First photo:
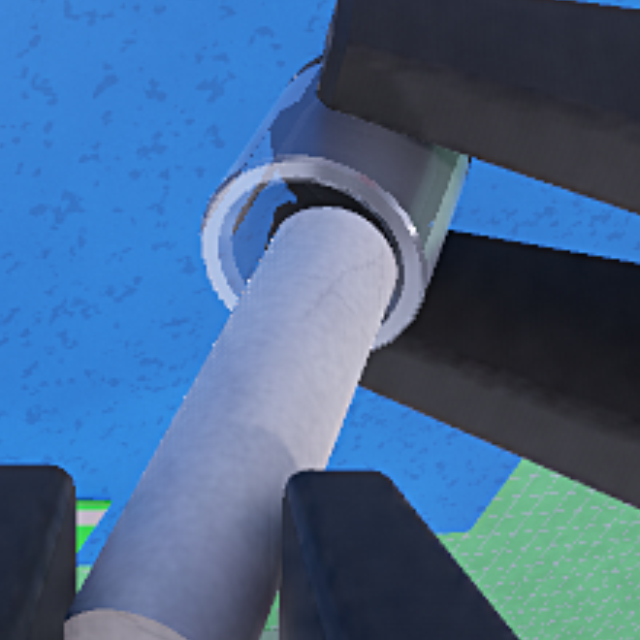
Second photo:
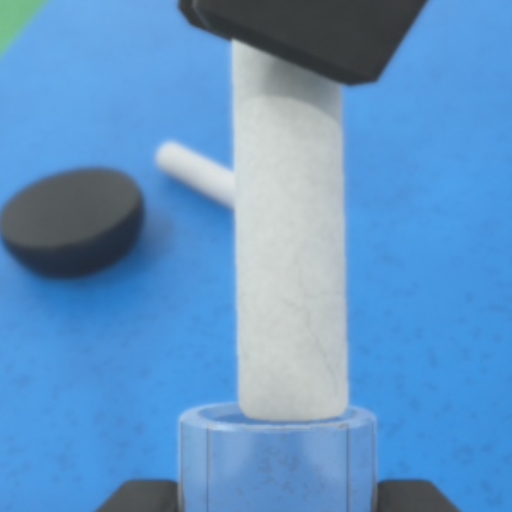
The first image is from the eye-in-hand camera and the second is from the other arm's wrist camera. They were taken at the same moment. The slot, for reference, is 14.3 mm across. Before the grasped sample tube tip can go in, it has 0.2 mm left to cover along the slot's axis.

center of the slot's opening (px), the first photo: (309, 261)
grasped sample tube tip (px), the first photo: (335, 257)
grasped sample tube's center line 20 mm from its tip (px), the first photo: (266, 406)
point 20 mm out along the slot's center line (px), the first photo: (236, 404)
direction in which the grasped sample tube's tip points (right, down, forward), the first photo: [0.34, -0.44, 0.83]
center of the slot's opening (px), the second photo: (277, 412)
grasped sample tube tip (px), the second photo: (293, 412)
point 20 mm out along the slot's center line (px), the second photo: (277, 214)
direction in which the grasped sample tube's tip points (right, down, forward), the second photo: [0.02, 1.00, -0.01]
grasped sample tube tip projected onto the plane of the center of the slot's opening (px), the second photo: (293, 415)
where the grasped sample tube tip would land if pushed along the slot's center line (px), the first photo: (336, 255)
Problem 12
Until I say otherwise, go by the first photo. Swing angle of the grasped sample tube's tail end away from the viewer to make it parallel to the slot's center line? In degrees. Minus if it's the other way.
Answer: -1
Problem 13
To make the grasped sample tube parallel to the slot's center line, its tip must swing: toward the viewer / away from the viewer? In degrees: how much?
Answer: 1° away
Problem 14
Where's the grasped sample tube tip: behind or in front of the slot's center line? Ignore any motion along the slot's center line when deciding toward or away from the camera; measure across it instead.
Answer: in front
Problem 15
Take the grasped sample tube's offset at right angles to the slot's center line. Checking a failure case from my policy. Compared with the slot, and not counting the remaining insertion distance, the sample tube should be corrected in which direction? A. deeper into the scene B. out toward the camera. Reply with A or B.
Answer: A
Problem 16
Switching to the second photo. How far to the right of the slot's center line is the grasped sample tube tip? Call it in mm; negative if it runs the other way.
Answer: 1.6
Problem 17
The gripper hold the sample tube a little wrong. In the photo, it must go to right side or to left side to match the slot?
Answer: Left side
